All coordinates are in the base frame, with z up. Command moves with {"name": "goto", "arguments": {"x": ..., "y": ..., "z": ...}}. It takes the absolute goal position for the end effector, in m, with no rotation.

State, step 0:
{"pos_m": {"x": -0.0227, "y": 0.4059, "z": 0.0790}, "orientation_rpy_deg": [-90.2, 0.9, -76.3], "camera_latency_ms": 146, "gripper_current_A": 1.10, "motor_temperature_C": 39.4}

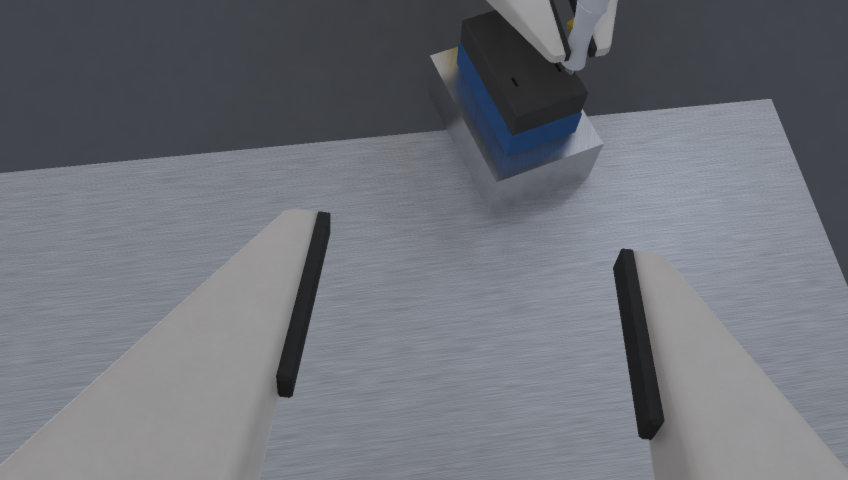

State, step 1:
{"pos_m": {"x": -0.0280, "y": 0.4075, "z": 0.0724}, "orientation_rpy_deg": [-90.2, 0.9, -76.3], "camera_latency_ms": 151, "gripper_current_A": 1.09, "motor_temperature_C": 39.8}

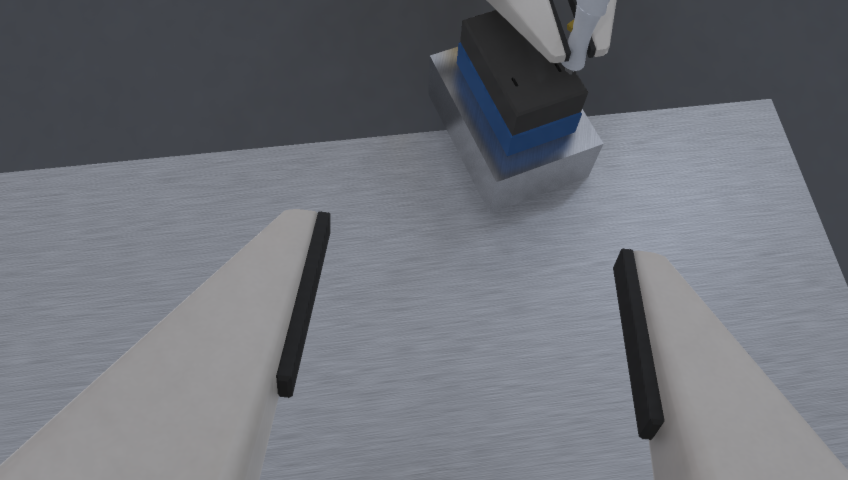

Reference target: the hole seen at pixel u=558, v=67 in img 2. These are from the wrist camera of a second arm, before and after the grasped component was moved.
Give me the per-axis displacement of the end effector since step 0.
{"x": -0.0053, "y": 0.0016, "z": -0.0066}
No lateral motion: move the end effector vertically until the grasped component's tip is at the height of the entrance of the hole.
{"name": "goto", "arguments": {"x": -0.0280, "y": 0.4075, "z": 0.0714}}
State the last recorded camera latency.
151 ms
